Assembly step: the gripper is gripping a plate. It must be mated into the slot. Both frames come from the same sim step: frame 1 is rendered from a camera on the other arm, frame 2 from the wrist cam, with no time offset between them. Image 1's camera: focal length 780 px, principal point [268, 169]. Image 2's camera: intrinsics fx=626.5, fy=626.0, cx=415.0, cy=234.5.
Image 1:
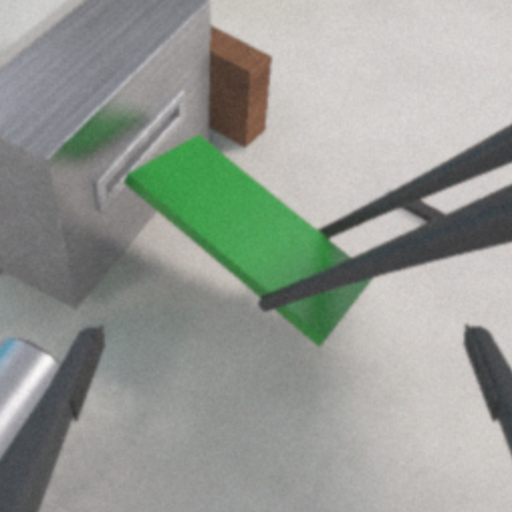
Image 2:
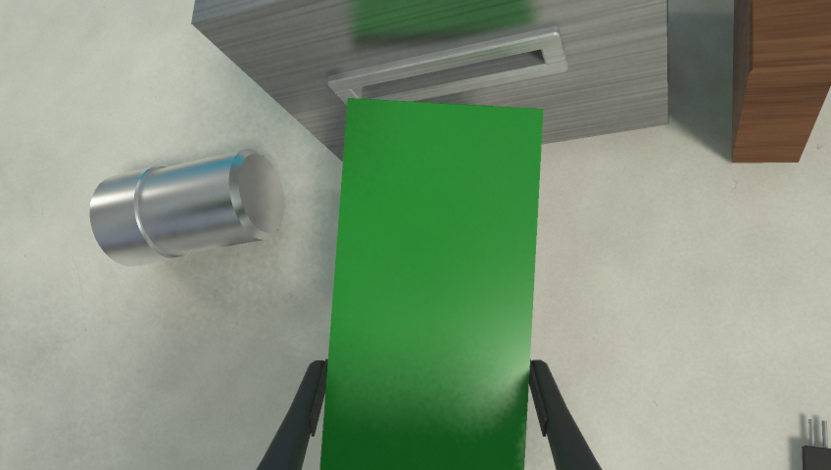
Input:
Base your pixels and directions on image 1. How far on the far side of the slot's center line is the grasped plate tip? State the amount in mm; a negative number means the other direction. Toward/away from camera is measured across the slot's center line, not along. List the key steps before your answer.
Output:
Image 1: leading end at [162, 156], slot at [145, 148]
Image 2: leading end at [444, 105], slot at [444, 77]
Let g be the gap along the axis, d the offset away from image 1's camera, and s the offset downward in image 1
s ≈ 0.0 mm
In image 1 it looks 6.9 mm out along the axis: 0.91 g + 0.41 d = 6.9
In image 2 it looks 0.1 mm across the axis (right is positive): 0.84 d - 0.54 s = 0.1
Solving: g = 7.5 mm, d = 0.1 mm
Answer: 0.1

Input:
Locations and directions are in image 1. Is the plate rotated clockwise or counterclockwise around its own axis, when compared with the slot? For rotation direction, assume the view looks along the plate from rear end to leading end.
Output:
clockwise

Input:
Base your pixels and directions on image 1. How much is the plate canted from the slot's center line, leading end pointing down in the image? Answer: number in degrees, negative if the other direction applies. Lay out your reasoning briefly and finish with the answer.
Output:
Leading end at [162, 156]
50 mm back along its center line: [270, 245]
If it were straight, that would be at [287, 211]
The difference has a component of 38.0 px down in the image
At about 2.93 px/mm, that's 38.0 / 2.93 = 13.0 mm
Its rear end leans asin(13.0 / 50) = 15° that way, so its leading end points up in the image
Answer: -15

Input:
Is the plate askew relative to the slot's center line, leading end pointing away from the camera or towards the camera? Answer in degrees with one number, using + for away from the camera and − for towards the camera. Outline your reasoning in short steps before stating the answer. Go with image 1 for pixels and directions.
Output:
If it were straight, the plate would be seen about 67° from end-on
It's seen about 73° from end-on
Its rear end leans 73 - 67 = 6° away from the camera, so its leading end points towards the camera
Answer: -6
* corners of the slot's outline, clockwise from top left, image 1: [179, 105], [179, 117], [107, 196], [106, 184]
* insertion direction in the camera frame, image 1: [-0.89, -0.38, 0.27]
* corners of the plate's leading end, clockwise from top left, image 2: [347, 97], [543, 108], [540, 113], [350, 102]
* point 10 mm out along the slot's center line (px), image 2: [444, 115]
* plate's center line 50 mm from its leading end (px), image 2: [431, 321]
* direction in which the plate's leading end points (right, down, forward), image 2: [0.07, -1.00, 0.07]
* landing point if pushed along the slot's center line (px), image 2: [444, 77]
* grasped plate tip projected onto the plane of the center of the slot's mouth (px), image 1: [145, 148]

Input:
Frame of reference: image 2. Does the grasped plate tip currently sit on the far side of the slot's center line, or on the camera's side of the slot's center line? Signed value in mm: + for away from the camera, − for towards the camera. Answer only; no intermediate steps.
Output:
0.0

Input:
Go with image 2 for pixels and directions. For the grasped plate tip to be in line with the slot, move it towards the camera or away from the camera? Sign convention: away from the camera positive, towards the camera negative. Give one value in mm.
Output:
0.0
